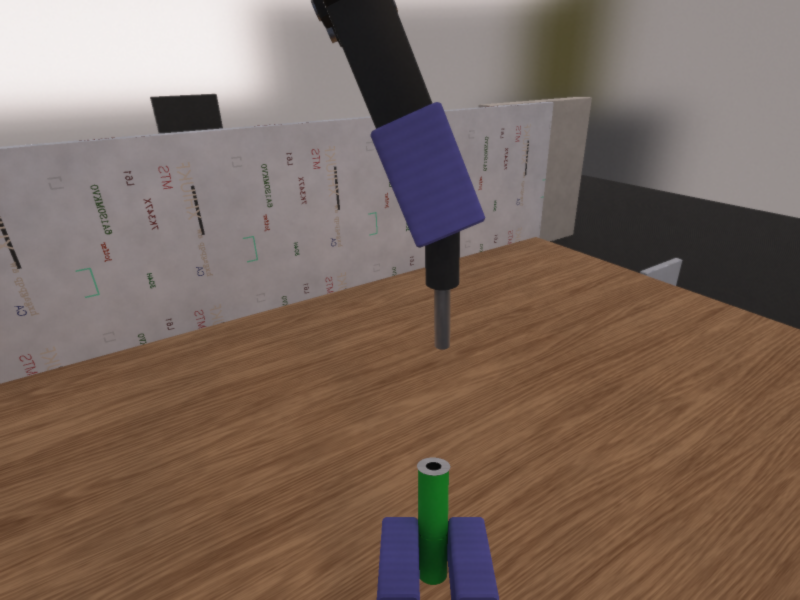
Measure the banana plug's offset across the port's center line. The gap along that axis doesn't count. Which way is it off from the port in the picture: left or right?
Right
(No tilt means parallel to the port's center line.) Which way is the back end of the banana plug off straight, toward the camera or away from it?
Toward the camera, by 16.5°.
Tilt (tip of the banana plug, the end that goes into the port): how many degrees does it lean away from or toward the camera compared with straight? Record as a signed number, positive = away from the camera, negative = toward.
16.5°
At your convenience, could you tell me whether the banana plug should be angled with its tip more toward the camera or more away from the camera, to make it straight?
Toward
